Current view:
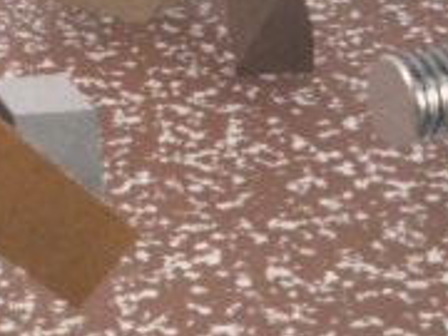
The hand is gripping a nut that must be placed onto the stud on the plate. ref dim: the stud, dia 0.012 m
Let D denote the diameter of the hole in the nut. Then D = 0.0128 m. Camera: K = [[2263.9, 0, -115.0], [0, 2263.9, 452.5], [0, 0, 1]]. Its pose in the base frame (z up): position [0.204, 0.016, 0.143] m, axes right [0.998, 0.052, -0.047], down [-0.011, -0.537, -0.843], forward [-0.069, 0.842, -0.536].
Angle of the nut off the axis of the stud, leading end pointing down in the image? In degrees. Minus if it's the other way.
7

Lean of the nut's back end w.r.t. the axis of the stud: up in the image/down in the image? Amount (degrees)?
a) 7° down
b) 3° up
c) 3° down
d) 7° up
d

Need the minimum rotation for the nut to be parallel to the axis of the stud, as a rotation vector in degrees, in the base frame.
[2, -5, 5]

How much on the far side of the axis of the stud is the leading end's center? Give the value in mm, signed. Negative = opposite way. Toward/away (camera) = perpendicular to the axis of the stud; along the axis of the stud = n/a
0

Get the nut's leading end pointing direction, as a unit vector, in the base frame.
[0.95, 0.31, -0.09]

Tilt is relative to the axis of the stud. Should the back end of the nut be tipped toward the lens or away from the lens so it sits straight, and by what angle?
Toward the lens, 2°

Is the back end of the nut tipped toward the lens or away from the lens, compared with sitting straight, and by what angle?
Away from the lens, 2°

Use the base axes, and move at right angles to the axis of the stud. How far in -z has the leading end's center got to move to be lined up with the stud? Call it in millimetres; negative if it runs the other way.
0
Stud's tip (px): (389, 102)
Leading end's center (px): (74, 166)
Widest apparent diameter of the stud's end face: 92 px
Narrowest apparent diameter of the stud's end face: 46 px
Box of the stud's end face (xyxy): [365, 56, 413, 147]
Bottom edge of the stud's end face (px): (397, 147)
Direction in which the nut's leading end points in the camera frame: [0.96, -0.10, 0.25]
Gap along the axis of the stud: 43 mm
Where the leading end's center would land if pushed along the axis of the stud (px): (389, 102)
